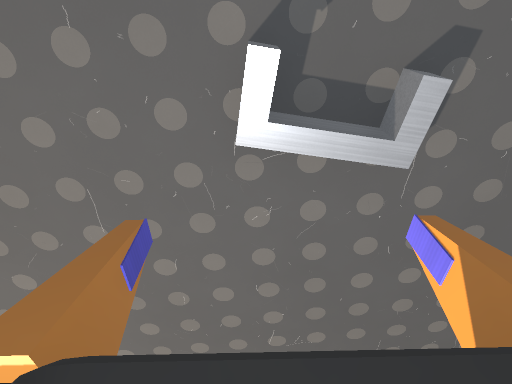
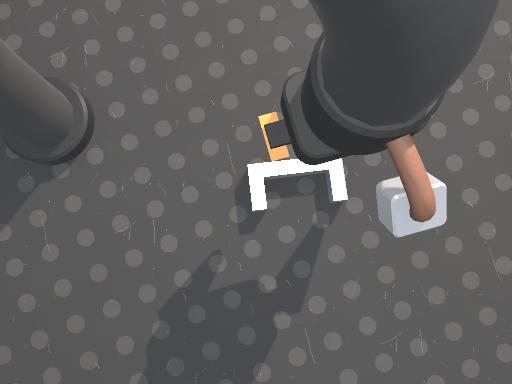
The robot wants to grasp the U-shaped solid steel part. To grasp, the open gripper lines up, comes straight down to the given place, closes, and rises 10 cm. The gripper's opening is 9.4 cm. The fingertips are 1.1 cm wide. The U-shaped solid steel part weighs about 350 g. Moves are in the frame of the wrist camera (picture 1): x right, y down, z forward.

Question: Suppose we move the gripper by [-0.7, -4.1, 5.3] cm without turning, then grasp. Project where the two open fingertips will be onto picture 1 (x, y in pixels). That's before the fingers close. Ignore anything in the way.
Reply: [174, 143] and [344, 141]

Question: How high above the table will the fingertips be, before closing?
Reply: 0.9 cm

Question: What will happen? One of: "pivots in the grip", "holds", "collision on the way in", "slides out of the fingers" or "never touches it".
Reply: collision on the way in

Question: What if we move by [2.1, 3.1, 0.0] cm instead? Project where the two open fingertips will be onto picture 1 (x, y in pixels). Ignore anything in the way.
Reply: [208, 316] and [466, 311]

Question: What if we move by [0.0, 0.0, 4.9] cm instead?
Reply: [184, 217] and [359, 215]
